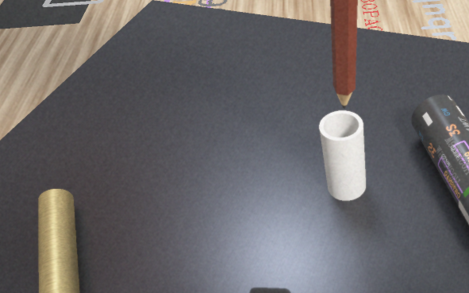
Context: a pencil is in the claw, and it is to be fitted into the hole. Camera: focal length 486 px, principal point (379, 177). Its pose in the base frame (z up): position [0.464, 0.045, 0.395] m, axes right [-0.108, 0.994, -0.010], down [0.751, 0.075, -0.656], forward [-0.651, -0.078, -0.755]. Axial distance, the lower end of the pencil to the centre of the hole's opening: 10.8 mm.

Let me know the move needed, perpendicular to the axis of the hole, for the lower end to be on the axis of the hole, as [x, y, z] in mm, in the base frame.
[-2.7, -2.2, 0.0]

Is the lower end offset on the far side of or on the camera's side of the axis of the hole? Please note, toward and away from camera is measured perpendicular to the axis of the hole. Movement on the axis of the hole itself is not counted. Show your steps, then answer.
Lower end at (344, 107), hole at (341, 125)
Gap along the axis ≈ 10.8 mm
Pushed straight in, it lands at (346, 130)
Its miss has a component of 6.1 px towards the camera
Scale that way ≈ 1.92 px/mm
Offset = 6.1 / 1.92 = 3.2 mm
Final answer: camera's side

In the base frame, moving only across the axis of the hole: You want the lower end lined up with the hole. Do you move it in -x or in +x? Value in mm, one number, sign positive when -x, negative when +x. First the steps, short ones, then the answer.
Move right ≈ -1.6 mm, along [-0.22, 0.98, 0.00]
Move away from the camera ≈ 3.1 mm, along [-0.98, -0.22, 0.00]
x: -1.6 × -0.22 + 3.1 × -0.98 = -2.7 mm
Final answer: +2.7

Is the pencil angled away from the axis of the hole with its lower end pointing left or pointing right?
left

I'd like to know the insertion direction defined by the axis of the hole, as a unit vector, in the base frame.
[0.00, 0.00, -1.00]

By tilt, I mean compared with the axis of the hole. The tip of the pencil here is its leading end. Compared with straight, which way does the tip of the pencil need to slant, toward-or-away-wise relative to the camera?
Toward the camera

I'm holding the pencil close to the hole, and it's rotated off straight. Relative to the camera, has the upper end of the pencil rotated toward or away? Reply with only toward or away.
toward

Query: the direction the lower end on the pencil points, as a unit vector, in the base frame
[-0.21, -0.09, -0.97]
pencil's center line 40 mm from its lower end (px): (343, 18)
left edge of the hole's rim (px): (323, 126)
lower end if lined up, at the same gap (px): (339, 102)
